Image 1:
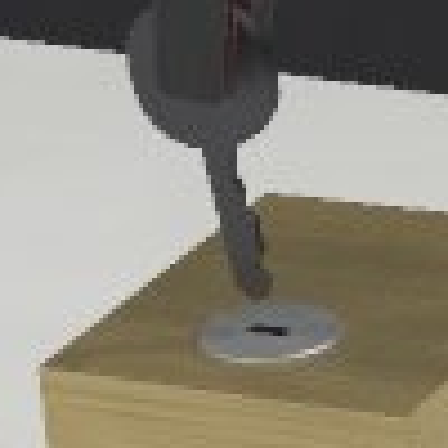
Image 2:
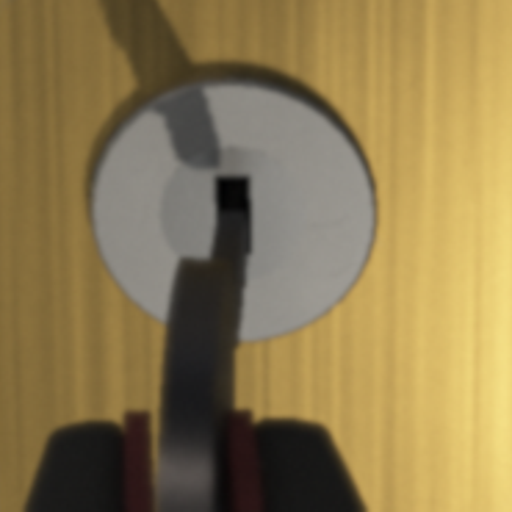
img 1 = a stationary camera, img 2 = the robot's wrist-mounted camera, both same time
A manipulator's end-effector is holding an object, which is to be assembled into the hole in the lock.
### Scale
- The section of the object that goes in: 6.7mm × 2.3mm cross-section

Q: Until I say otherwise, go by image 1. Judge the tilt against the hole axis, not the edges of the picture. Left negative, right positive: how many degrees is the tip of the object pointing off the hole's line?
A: 9°
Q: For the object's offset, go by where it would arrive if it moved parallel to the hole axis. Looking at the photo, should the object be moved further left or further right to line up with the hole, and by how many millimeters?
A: Further right, 1.0 mm
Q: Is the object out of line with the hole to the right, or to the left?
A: left
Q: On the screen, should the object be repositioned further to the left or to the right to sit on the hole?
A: It should be repositioned further to the right.
